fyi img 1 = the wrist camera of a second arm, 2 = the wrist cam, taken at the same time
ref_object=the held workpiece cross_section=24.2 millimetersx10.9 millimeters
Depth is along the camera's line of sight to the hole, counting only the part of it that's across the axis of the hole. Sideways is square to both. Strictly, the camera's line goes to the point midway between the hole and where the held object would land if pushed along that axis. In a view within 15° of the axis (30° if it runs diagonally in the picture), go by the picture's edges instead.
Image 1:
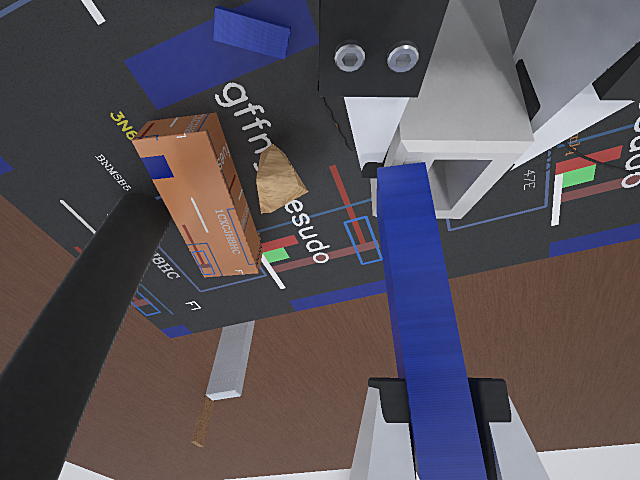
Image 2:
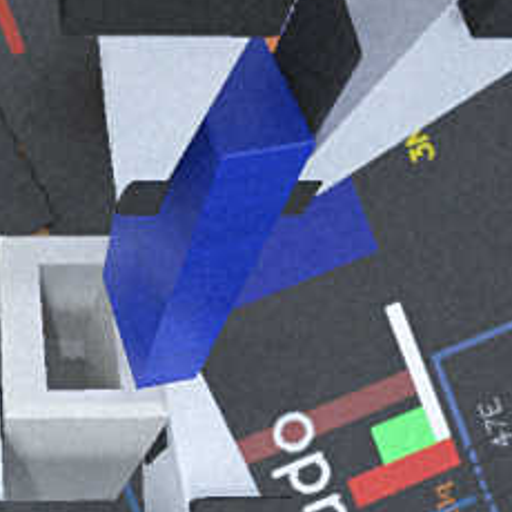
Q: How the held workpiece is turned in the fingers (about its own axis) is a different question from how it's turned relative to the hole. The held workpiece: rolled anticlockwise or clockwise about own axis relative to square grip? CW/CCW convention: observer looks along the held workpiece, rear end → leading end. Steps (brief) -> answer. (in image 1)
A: Across its leading end, its midline runs from (376, 191) to (418, 186)
Square in the fingers, that would run from (376, 190) to (418, 188)
So it's rolled about 9° anticlockwise
So: Anticlockwise

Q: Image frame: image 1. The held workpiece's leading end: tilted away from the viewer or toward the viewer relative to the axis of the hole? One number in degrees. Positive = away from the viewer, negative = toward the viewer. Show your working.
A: If it were straight, the held workpiece would be seen about 62° from end-on
It's seen about 63° from end-on
Its rear end leans 63 - 62 = 1° away from the viewer, so its leading end points toward the viewer
So: -1

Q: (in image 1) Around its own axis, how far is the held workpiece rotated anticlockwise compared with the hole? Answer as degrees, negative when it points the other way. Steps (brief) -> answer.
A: Across its leading end, its midline runs from (376, 191) to (418, 186)
Matched to the hole, that would run from (376, 190) to (418, 188)
So it's rolled about 9° anticlockwise
So: 9

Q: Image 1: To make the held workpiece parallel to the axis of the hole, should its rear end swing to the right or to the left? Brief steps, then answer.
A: Leading end at (397, 189)
50 mm back along its center line: (430, 399)
If it were straight, that would be at (416, 400)
The difference has a component of 14.6 px to the right
At about 4.93 px/mm, that's 14.6 / 4.93 = 3.0 mm
Its rear end leans asin(3.0 / 50) = 3° that way, so its leading end points to the left
So: Left

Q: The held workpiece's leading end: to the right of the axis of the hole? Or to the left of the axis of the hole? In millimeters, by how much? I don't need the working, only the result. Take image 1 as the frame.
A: Left, 11.5 mm

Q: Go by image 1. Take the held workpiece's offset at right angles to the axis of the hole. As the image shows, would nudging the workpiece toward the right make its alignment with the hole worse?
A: No

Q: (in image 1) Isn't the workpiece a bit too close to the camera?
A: Yes

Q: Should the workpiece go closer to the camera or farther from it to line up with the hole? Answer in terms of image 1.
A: Farther
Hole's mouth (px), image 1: (443, 188)
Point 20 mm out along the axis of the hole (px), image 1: (453, 260)
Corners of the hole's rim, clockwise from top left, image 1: (434, 159), (493, 159), (450, 210), (405, 210)
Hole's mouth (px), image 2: (78, 324)
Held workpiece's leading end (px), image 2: (146, 326)
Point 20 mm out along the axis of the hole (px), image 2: (95, 265)
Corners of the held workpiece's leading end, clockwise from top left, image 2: (101, 277), (156, 267), (195, 379), (136, 390)
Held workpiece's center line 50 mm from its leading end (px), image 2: (209, 140)
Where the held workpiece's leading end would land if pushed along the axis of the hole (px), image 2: (145, 329)
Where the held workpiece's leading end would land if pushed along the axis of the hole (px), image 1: (397, 185)
